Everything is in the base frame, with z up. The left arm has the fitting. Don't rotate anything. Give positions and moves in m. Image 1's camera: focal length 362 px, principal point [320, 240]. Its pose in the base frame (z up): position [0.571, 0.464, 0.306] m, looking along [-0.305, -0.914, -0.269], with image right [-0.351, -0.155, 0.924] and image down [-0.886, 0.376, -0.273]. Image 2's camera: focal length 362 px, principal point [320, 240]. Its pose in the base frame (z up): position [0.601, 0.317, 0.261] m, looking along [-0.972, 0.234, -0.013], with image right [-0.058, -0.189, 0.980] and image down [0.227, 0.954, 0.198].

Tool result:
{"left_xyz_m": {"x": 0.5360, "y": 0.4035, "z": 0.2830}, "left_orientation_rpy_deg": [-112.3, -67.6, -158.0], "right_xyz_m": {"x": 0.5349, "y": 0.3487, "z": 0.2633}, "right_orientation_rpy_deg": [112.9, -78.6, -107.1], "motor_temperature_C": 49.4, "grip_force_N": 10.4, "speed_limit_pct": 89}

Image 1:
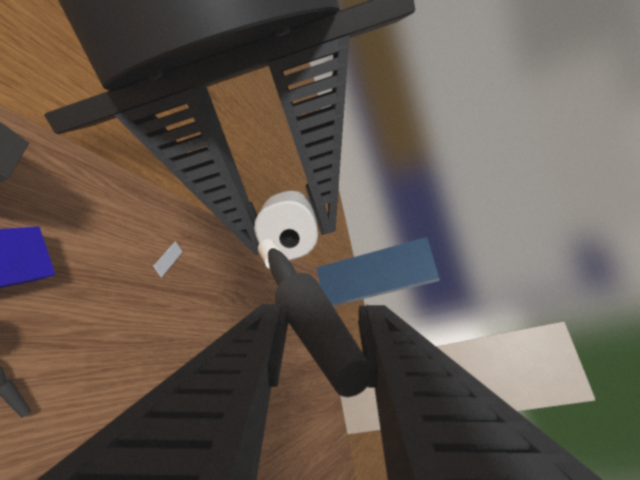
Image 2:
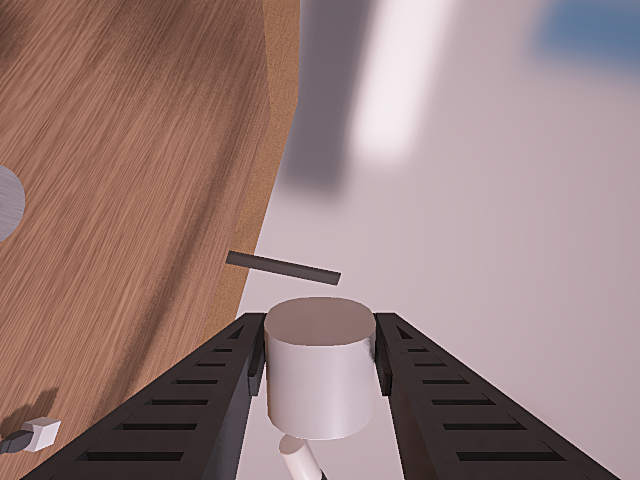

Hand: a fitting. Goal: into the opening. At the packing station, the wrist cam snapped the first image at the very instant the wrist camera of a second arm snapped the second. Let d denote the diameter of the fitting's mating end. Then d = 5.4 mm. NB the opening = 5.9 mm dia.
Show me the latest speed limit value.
89%

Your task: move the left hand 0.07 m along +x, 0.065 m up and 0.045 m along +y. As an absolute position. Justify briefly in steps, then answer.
Now at {"x": 0.5360, "y": 0.4035, "z": 0.2830}
Move by {"x": 0.0700, "y": 0.0450, "z": 0.0650}
x: 0.5360 + 0.0700 = 0.6060
y: 0.4035 + 0.0450 = 0.4485
z: 0.2830 + 0.0650 = 0.3480
Final answer: {"x": 0.6060, "y": 0.4485, "z": 0.3480}

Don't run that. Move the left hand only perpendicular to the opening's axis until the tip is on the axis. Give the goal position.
{"x": 0.5338, "y": 0.4024, "z": 0.2885}
